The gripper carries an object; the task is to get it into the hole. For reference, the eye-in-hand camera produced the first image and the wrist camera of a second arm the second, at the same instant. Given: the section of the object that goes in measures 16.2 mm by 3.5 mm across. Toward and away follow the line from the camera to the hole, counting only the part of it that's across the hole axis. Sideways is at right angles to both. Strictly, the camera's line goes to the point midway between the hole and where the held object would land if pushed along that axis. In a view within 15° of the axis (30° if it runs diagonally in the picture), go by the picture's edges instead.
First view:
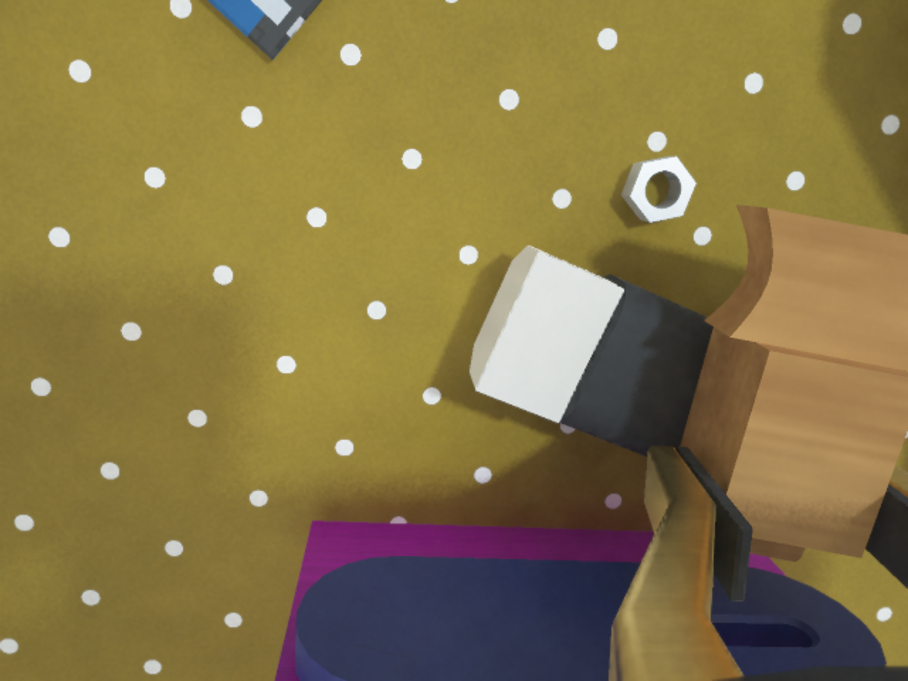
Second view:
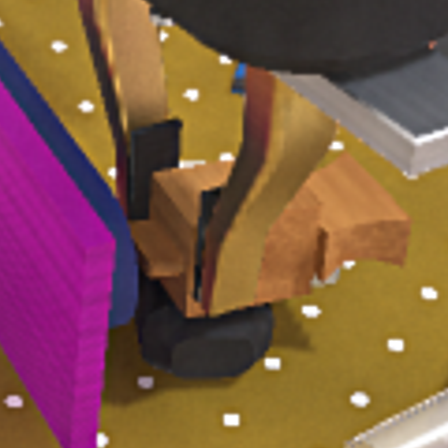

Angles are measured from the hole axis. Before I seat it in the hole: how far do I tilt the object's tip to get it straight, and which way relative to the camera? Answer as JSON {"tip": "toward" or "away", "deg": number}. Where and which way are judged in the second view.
{"tip": "toward", "deg": 4}
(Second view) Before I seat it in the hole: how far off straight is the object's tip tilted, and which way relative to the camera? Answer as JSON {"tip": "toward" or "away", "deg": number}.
{"tip": "away", "deg": 4}
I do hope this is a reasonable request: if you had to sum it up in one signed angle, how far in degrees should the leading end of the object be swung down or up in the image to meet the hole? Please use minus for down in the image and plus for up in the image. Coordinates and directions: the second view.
-4°
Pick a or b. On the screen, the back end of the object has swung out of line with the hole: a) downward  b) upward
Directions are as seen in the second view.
a
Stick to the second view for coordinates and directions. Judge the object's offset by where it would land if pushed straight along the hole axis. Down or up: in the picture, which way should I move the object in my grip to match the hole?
up
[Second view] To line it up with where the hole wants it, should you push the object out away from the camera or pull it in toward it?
Pull in
